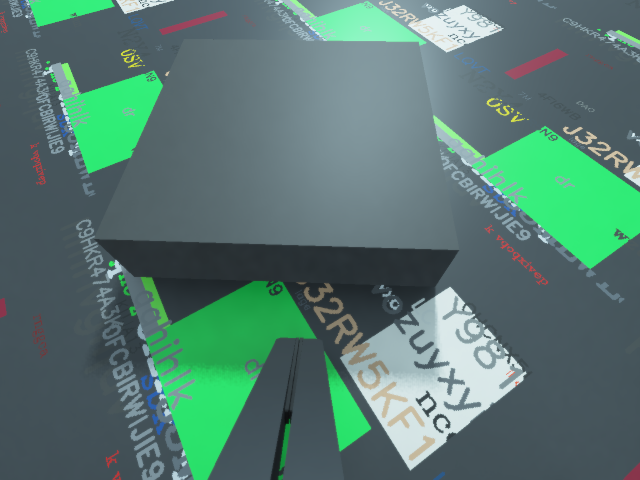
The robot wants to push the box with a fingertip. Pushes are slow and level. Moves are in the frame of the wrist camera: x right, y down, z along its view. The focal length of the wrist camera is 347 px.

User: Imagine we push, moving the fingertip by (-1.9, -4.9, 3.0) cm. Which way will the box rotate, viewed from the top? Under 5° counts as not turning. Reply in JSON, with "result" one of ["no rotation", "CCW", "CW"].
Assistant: {"result": "CW"}

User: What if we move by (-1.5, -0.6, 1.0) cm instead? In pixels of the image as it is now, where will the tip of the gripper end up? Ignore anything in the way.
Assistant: (263, 319)

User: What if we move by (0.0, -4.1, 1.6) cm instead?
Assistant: (302, 231)
